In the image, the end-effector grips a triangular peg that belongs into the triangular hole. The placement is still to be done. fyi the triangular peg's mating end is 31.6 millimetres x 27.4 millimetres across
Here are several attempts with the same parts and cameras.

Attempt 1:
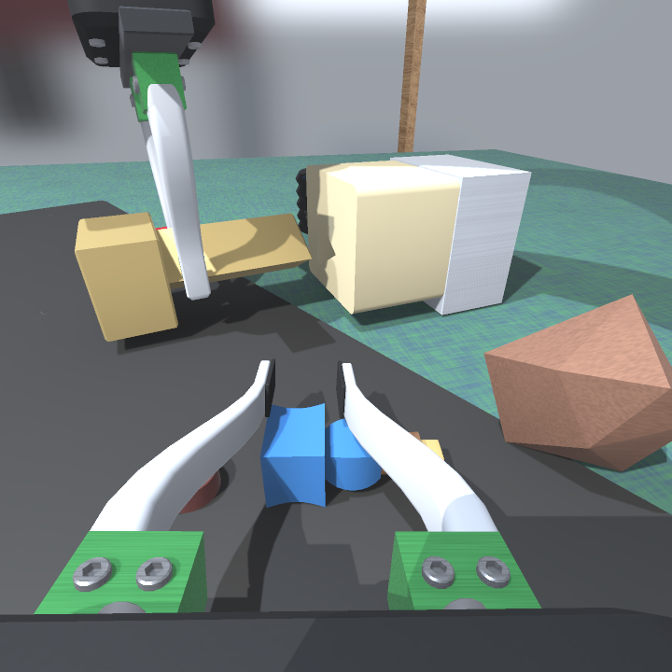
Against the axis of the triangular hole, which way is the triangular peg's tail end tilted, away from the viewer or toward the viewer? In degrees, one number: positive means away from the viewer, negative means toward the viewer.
-3
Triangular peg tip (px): [300, 246]
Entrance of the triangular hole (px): [323, 244]

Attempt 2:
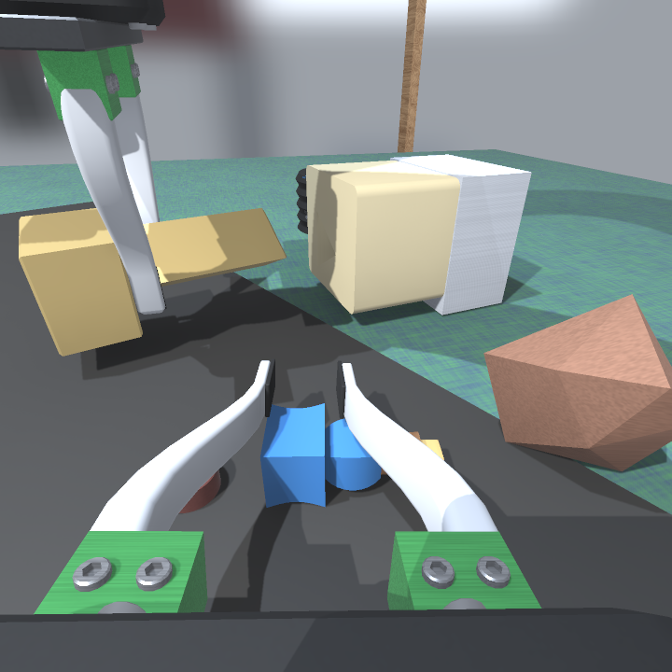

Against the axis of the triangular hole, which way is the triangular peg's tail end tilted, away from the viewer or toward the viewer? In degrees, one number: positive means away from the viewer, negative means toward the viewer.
-9
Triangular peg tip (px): [272, 243]
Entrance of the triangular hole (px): [323, 244]
